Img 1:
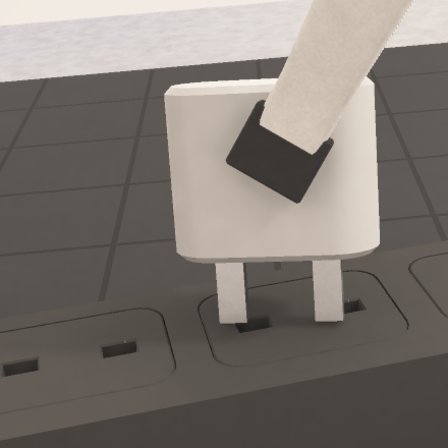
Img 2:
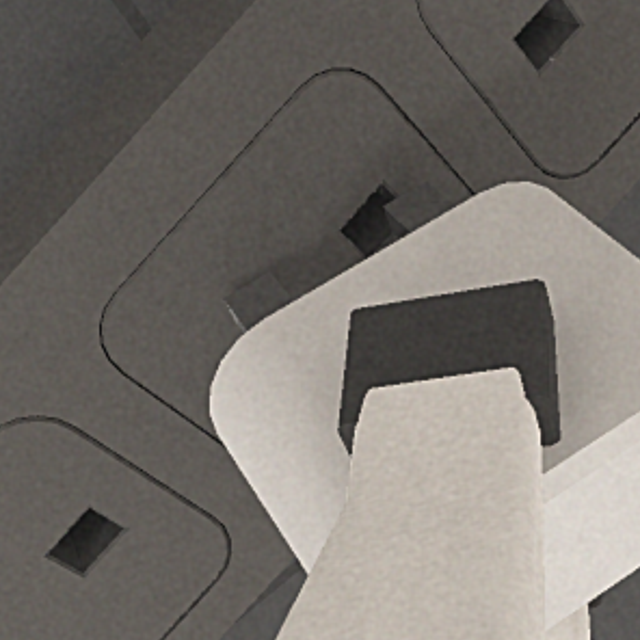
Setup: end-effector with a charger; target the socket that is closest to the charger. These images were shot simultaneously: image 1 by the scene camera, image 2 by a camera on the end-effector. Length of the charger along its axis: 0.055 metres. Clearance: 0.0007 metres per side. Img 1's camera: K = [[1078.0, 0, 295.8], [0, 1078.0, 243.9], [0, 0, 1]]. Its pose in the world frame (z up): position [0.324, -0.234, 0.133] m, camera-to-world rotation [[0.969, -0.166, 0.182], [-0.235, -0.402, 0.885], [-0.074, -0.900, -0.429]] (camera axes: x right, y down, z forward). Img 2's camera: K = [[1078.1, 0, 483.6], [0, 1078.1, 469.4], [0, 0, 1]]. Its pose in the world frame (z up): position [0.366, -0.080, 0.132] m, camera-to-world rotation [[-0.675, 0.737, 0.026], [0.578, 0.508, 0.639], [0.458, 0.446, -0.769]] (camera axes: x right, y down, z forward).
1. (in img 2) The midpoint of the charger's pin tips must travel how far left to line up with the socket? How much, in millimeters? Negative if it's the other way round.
2
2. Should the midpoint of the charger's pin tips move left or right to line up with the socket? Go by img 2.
left
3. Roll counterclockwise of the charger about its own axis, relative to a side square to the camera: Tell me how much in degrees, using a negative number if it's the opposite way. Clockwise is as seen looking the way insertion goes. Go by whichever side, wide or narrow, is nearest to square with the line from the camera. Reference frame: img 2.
-16
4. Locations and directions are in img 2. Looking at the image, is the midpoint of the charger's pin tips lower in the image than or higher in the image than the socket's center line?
higher
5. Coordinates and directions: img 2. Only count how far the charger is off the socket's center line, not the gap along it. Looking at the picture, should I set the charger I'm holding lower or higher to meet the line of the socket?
lower
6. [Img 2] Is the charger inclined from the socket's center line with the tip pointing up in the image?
yes
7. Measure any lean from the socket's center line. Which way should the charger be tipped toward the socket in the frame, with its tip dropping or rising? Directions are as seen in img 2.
dropping
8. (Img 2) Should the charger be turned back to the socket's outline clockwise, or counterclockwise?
counterclockwise
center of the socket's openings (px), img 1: (300, 315)
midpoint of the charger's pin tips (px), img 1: (282, 321)
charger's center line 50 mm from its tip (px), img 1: (269, 102)
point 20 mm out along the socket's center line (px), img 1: (293, 237)
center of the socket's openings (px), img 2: (315, 289)
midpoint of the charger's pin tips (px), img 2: (330, 249)
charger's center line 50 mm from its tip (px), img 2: (567, 505)
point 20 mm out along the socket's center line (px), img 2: (378, 348)
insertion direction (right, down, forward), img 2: [-0.46, -0.45, 0.77]
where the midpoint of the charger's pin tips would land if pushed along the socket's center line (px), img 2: (329, 248)
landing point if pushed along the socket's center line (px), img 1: (282, 323)
